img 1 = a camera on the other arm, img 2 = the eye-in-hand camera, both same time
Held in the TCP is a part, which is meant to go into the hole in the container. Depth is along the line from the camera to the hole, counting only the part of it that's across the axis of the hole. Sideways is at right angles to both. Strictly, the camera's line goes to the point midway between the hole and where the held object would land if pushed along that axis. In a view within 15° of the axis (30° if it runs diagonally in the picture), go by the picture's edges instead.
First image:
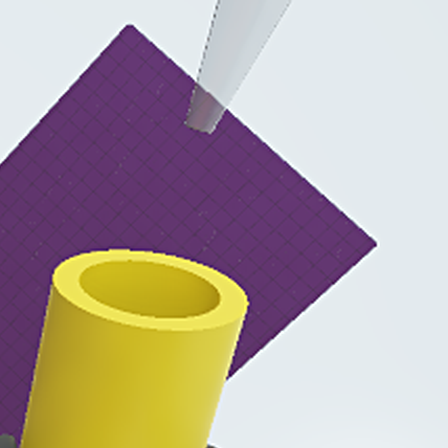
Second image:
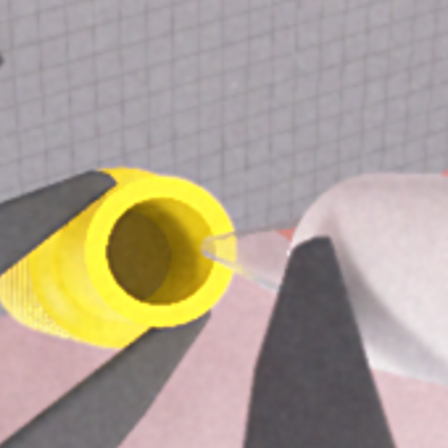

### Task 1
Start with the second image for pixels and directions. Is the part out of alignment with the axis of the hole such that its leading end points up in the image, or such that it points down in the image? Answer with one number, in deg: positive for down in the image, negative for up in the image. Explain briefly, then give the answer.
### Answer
Leading end at (211, 246)
30 mm back along its center line: (376, 269)
If it were straight, that would be at (283, 236)
The difference has a component of 33.1 px down in the image
At about 12.34 px/mm, that's 33.1 / 12.34 = 2.7 mm
Its rear end leans asin(2.7 / 30) = 5° that way, so its leading end points up in the image
=> -5
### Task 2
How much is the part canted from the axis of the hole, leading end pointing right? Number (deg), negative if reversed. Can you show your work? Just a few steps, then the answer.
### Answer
Leading end at (211, 246)
30 mm back along its center line: (376, 269)
If it were straight, that would be at (283, 236)
The difference has a component of 96.6 px right
At about 12.51 px/mm, that's 96.6 / 12.51 = 7.7 mm
Its rear end leans asin(7.7 / 30) = 15° that way, so its leading end points left
=> -15
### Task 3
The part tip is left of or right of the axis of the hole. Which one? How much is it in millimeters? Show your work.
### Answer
Leading end at (211, 246), hole at (160, 251)
Gap along the axis ≈ 13.2 mm
Pushed straight in, it lands at (187, 250)
Its miss has a component of 27.1 px right
Scale that way ≈ 9.35 px/mm
Offset = 27.1 / 9.35 = 2.9 mm
=> right, 2.9 mm
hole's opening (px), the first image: (148, 288)
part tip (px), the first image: (197, 129)
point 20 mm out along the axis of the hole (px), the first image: (206, 51)
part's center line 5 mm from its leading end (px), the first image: (224, 67)
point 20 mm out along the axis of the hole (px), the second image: (194, 246)
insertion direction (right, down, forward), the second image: [0.05, -0.01, 1.00]
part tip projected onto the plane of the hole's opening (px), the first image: (161, 277)
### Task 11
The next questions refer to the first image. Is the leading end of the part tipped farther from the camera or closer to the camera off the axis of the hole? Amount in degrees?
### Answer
closer, 13°
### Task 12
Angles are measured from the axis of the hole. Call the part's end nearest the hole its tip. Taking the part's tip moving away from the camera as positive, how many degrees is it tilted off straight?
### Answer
-13°
